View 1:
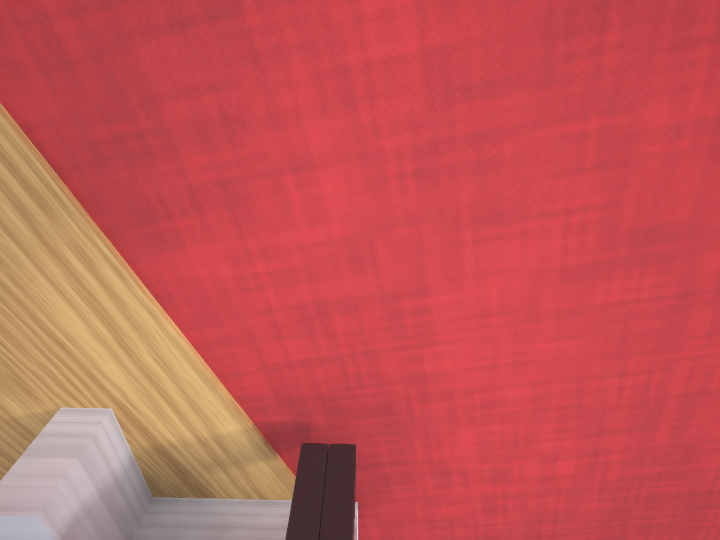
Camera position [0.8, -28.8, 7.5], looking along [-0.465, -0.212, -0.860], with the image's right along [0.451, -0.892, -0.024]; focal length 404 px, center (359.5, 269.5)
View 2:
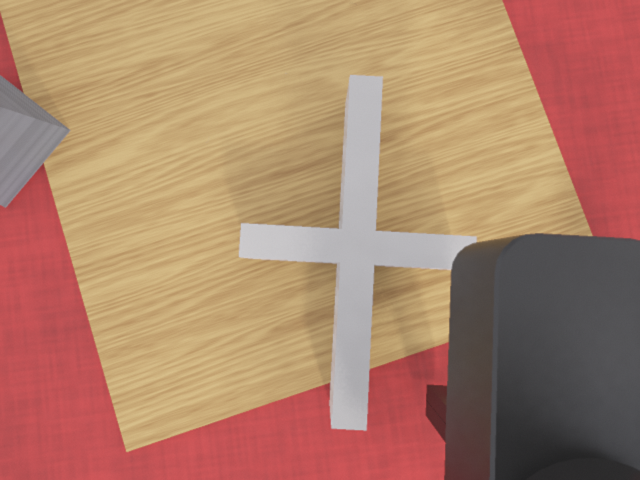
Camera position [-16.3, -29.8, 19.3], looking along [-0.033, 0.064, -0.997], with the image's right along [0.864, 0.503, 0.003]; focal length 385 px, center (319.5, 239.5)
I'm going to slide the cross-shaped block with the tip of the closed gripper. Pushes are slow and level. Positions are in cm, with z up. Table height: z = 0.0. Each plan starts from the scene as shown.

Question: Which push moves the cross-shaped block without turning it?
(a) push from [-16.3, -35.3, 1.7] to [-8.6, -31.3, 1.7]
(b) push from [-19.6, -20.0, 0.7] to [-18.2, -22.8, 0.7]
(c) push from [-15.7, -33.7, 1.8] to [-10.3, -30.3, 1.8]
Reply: (b)

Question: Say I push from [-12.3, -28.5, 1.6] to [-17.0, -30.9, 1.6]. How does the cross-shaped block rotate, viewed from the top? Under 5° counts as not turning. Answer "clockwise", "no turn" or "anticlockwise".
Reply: clockwise

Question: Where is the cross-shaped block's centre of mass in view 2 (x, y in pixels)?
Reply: [354, 248]

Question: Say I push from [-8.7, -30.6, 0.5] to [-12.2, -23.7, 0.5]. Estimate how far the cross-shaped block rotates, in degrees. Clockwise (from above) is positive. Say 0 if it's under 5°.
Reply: -30

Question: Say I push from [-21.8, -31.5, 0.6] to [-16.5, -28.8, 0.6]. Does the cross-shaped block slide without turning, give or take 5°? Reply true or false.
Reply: true

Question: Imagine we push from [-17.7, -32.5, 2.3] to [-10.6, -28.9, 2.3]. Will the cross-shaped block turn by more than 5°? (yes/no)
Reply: yes
